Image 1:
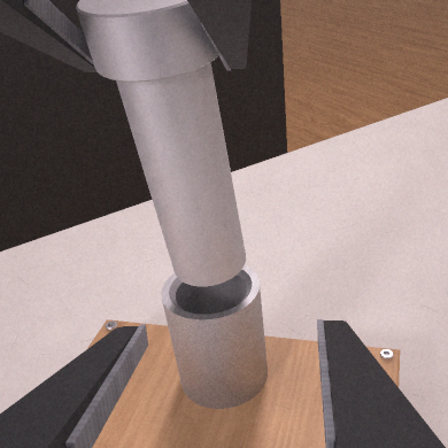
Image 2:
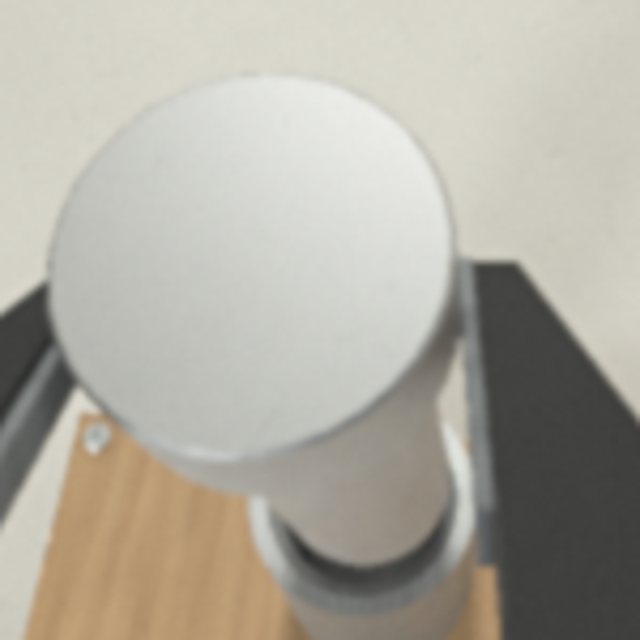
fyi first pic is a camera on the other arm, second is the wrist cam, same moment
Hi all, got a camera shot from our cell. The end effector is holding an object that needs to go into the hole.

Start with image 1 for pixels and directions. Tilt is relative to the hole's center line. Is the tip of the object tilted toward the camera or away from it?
away
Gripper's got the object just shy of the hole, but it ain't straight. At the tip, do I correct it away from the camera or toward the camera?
Toward
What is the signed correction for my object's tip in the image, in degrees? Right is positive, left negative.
-4°
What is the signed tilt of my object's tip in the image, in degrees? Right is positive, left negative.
4°
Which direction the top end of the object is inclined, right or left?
It is inclined to the left.
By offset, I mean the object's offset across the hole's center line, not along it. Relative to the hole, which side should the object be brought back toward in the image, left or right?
Left
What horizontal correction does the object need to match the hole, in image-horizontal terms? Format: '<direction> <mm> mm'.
left 1.2 mm
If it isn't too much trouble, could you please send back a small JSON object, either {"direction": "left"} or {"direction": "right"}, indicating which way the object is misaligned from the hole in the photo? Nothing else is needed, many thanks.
{"direction": "right"}
